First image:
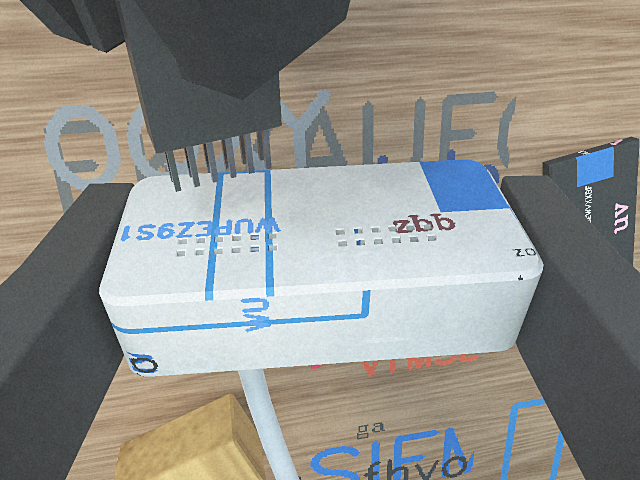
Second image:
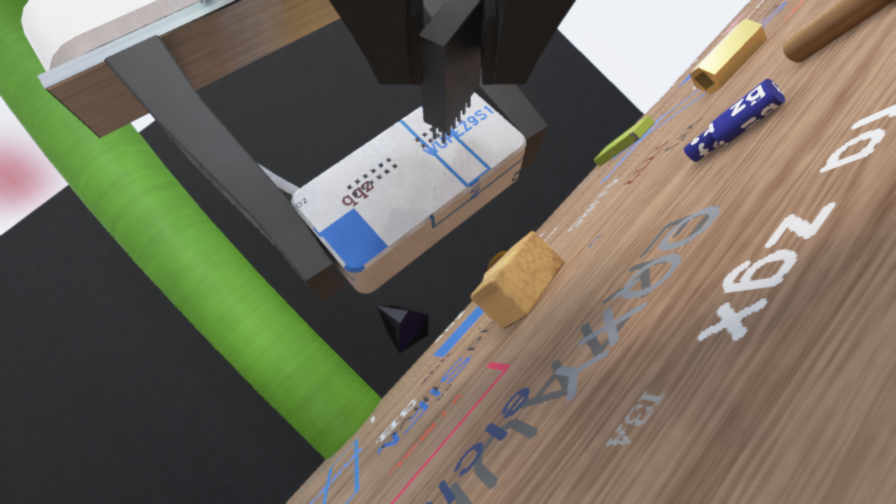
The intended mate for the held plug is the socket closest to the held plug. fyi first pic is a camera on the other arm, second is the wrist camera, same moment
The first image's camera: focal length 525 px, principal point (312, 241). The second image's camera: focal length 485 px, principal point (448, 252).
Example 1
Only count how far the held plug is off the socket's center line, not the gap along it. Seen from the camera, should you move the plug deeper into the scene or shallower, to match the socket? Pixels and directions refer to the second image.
Deeper

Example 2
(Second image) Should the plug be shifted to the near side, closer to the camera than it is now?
No

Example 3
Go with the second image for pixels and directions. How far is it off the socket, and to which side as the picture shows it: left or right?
3.5 mm to the right

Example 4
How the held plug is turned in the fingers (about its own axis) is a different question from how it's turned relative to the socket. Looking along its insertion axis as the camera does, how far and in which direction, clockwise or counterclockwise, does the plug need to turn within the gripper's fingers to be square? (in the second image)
It needs to turn 30° counterclockwise in the fingers.

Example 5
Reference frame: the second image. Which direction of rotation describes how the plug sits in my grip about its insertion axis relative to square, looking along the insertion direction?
Clockwise

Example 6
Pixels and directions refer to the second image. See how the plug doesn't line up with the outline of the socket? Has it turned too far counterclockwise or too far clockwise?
counterclockwise

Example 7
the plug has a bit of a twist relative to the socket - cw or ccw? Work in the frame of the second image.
ccw

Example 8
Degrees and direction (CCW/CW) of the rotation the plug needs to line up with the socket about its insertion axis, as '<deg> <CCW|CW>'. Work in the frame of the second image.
19 CW
